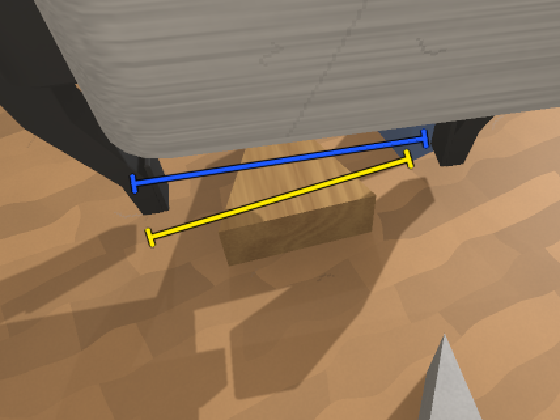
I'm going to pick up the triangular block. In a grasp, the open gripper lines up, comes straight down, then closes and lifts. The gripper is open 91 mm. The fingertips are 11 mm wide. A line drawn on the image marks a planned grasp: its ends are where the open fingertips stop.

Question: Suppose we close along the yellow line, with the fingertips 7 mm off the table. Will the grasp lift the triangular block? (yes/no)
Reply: yes
